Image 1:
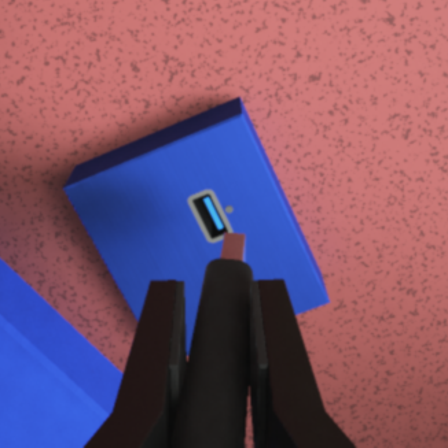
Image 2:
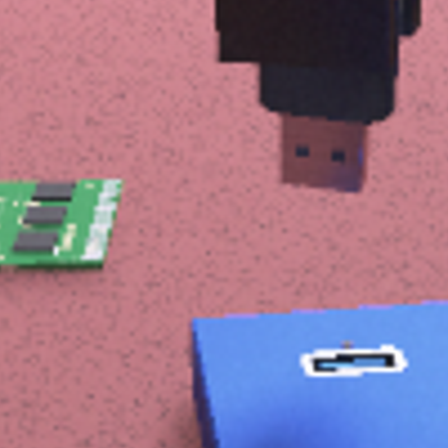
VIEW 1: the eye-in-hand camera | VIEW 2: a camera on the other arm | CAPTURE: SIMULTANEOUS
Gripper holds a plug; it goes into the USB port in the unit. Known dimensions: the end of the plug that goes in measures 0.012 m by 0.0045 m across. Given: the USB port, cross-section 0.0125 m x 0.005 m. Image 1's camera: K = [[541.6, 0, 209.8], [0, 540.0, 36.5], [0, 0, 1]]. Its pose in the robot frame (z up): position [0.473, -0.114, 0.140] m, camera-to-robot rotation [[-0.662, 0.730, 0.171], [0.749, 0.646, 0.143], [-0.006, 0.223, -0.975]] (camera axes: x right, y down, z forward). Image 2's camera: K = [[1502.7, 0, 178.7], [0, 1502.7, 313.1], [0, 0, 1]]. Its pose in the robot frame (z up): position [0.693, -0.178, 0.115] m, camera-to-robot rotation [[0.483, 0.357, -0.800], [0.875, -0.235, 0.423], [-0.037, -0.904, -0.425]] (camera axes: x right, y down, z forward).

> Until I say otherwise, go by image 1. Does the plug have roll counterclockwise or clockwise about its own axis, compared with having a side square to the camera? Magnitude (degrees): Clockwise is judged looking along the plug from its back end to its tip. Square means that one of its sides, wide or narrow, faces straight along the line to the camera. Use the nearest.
6° counterclockwise
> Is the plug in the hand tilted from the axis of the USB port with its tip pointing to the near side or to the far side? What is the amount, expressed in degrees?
3° to the near side
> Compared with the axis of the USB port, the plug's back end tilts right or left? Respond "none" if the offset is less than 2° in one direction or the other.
left
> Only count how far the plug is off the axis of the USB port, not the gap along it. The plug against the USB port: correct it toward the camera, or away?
away
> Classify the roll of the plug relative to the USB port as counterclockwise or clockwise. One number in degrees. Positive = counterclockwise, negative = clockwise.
-24
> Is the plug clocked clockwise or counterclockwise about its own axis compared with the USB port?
clockwise
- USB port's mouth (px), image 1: (210, 216)
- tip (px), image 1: (234, 256)
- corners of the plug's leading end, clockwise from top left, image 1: (224, 231), (245, 233), (245, 280), (224, 279)
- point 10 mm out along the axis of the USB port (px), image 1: (210, 238)
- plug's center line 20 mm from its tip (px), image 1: (225, 332)
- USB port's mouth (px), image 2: (353, 361)
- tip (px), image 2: (323, 182)
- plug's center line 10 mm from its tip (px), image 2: (325, 119)
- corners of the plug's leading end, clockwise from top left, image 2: (287, 169), (367, 181), (360, 195), (278, 183)
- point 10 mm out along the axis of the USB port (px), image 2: (354, 300)
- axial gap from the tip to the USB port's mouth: 26 mm
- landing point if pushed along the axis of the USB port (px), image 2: (322, 341)
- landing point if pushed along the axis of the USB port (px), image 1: (231, 195)
